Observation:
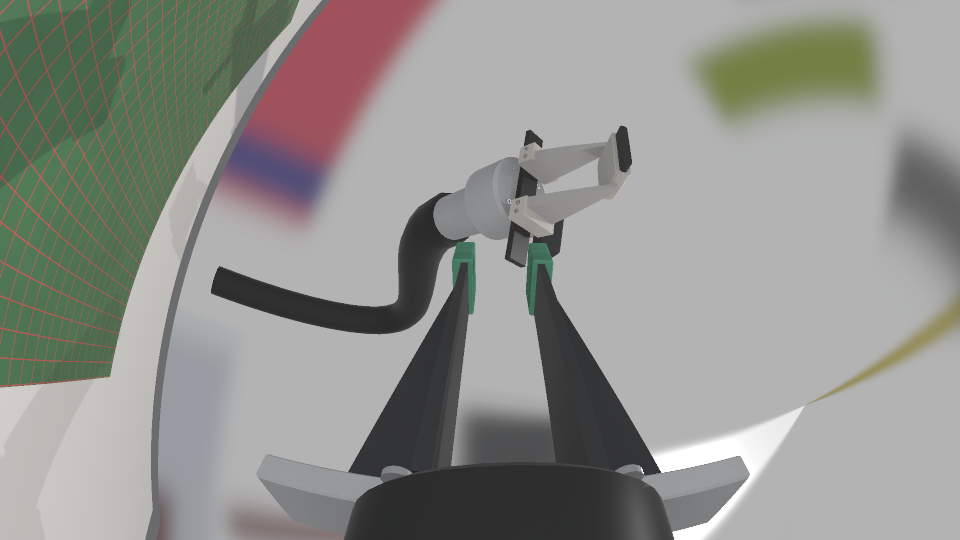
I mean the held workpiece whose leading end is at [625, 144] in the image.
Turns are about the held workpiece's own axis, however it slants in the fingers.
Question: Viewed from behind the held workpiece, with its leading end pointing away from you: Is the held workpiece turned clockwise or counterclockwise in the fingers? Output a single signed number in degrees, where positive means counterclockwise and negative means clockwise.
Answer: -4.9
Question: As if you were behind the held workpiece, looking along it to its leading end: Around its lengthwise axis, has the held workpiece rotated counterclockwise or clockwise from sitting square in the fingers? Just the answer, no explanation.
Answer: clockwise
